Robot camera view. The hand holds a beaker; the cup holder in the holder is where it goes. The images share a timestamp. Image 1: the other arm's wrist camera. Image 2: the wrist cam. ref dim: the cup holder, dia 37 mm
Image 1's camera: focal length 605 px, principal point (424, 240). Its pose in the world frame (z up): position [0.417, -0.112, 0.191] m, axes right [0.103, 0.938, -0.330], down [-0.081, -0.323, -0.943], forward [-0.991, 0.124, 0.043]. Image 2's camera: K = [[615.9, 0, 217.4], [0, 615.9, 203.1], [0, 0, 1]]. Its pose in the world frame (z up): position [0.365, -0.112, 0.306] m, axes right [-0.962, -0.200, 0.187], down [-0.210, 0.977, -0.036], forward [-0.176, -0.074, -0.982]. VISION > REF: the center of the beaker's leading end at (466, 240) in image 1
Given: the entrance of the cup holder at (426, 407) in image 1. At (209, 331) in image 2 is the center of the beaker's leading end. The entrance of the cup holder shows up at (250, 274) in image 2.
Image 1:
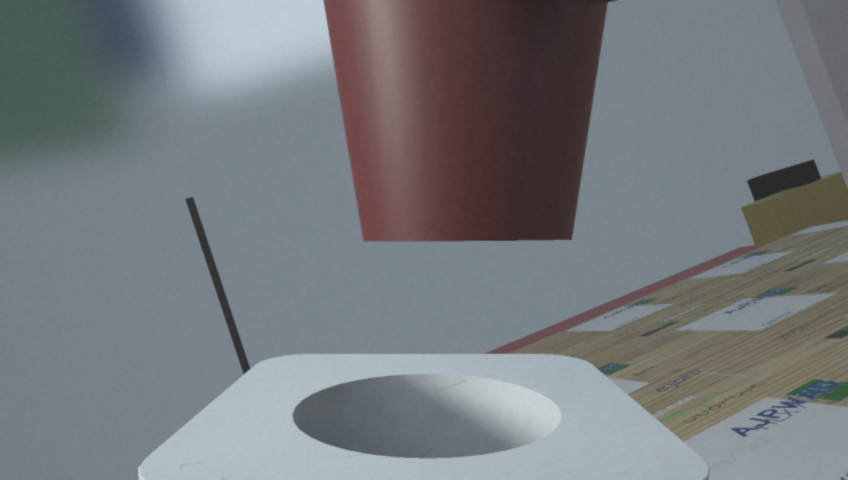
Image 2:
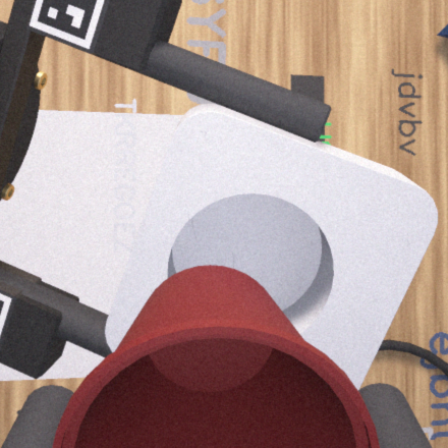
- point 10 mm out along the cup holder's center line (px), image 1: (426, 336)
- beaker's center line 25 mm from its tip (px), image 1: (464, 43)
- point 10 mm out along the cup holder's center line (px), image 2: (253, 292)
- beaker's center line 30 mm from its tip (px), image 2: (214, 429)
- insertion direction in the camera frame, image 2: [-0.01, -0.25, 0.97]
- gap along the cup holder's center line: 23.7 mm
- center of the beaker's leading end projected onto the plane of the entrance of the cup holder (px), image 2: (210, 282)
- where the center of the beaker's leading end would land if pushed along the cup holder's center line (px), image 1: (465, 425)
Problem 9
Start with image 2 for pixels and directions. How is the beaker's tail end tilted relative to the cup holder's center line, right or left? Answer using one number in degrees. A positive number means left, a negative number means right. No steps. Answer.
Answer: -2
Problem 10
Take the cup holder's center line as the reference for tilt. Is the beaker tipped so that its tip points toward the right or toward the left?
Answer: Its tip points toward the left.
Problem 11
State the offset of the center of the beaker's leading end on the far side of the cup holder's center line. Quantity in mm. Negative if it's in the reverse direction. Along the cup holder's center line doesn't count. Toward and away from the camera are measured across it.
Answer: 1.4
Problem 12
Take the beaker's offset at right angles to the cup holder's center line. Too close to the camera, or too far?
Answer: Too far.
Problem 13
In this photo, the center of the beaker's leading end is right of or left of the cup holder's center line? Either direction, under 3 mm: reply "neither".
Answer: left
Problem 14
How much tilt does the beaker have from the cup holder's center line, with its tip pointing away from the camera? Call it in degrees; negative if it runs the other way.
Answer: 0
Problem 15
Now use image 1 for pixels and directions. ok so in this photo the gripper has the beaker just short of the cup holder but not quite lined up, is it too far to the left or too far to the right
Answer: too far to the right
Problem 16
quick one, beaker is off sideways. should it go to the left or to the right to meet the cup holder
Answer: to the left
